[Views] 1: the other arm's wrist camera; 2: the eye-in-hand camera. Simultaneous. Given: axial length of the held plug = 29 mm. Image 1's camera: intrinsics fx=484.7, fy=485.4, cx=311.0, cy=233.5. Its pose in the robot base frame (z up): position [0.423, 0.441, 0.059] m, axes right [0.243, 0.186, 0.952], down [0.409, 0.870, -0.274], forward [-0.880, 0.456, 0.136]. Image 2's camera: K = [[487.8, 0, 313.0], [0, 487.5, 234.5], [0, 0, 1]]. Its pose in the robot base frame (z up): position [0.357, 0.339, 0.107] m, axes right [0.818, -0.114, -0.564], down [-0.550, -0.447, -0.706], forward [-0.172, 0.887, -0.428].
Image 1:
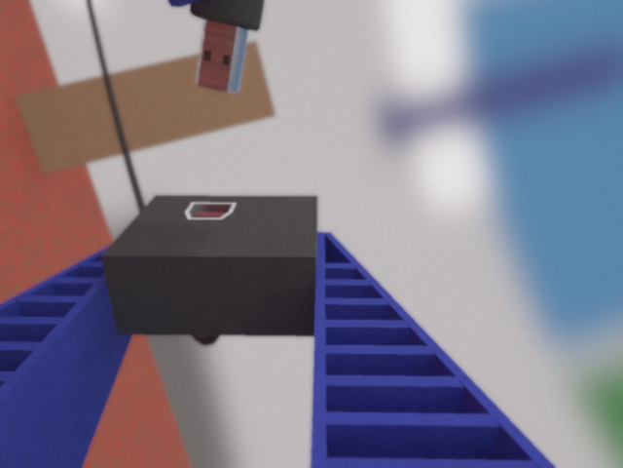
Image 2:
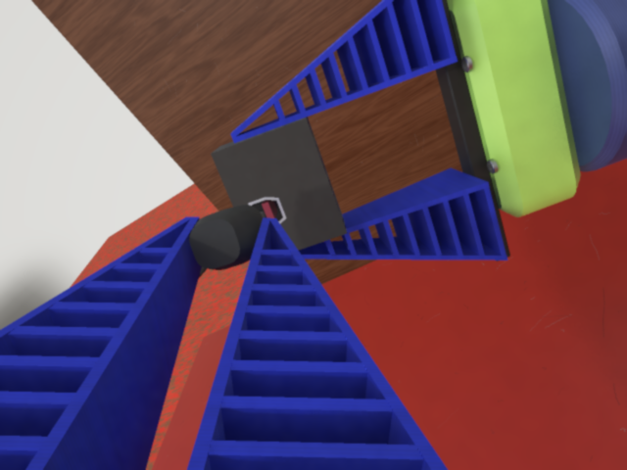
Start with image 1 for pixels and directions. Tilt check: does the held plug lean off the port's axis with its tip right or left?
left
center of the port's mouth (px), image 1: (209, 210)
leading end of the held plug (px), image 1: (216, 88)
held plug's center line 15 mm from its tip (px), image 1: (228, 6)
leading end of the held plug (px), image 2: (254, 226)
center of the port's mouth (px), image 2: (268, 213)
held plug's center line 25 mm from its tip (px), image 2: (221, 240)
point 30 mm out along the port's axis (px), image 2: (258, 243)
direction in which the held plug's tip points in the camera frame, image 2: [0.17, -0.14, 0.98]
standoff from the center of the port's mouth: 25.9 mm
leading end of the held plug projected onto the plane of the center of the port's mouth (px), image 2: (263, 202)
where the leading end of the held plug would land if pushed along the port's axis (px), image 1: (226, 210)
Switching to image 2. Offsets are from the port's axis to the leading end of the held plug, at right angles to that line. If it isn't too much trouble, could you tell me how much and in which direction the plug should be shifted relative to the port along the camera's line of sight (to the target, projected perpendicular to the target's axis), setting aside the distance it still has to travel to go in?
2.8 mm away from the camera
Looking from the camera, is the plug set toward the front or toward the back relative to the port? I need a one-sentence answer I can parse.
It is set toward the front.
